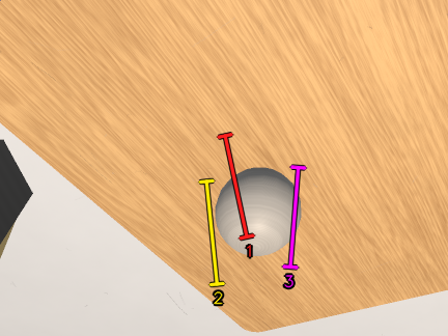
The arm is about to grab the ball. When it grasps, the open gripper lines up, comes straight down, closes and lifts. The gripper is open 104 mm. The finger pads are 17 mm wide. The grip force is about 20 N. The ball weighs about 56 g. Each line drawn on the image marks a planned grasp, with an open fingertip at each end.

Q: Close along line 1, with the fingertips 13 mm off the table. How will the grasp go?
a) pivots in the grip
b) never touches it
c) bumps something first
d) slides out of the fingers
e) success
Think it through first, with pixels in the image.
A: Open fingertips: (225, 135) and (246, 236)
Way in: clear.
The fingers overlap it by 42 mm from their tips.
Width at the pads: 53 mm
Once gripped, the pads press on it about 15° from head-on.
Weight: about 56 g
Center of mass: (258, 210), 17 mm horizontally from the middle of where it's gripped
The pads can hold that.
Answer: e
